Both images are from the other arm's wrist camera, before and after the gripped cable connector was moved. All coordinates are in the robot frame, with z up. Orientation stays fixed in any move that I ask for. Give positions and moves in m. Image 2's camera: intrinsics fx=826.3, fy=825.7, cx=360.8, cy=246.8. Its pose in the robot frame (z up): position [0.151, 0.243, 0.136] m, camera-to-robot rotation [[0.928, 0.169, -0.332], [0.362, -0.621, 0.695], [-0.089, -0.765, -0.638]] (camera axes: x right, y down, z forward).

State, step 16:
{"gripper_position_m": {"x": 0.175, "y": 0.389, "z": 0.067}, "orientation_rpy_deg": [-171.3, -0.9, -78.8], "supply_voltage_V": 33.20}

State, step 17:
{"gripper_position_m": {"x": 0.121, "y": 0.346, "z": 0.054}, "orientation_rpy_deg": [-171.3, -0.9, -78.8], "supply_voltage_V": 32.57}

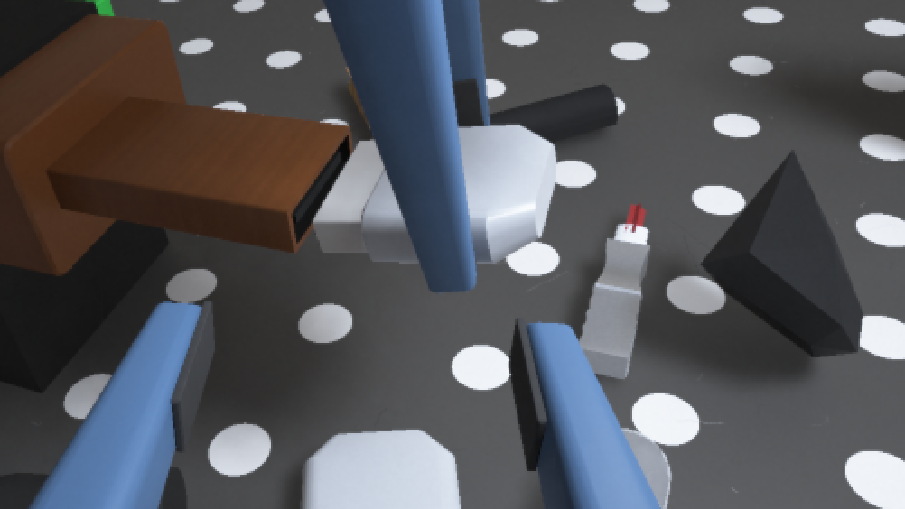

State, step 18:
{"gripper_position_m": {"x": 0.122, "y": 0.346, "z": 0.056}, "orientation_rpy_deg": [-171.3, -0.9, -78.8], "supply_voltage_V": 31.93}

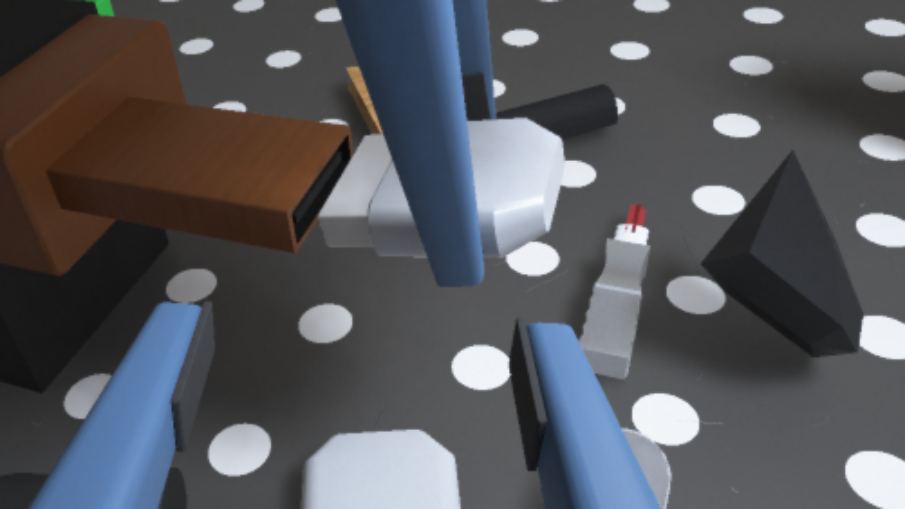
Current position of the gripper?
{"x": 0.122, "y": 0.346, "z": 0.056}

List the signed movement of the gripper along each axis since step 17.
{"x": 0.001, "y": 0.000, "z": 0.002}
